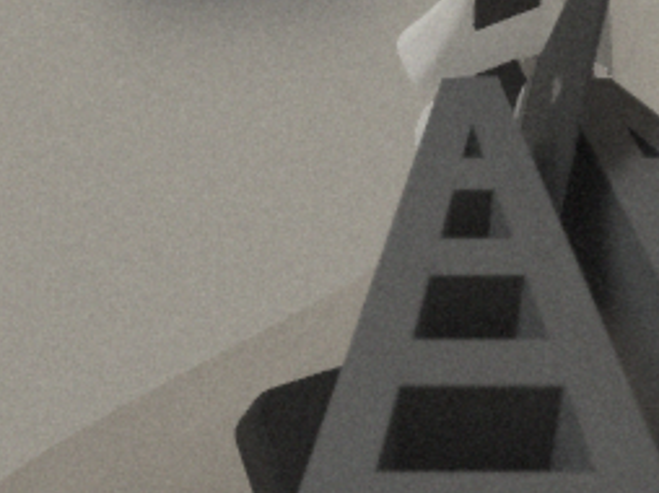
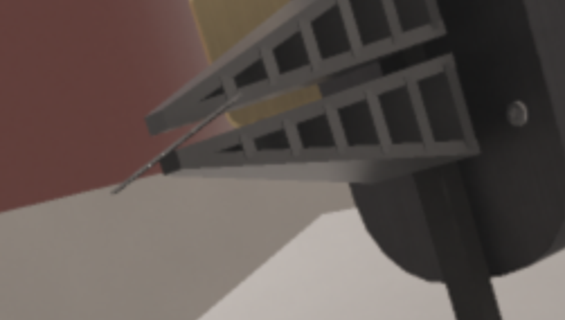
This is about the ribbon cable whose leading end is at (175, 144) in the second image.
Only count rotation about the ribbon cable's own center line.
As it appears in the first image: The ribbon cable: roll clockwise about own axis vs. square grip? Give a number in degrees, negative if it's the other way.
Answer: 17
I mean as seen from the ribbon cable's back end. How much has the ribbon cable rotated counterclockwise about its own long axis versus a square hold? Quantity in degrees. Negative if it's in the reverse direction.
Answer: -17
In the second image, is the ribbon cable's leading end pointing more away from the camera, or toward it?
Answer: toward
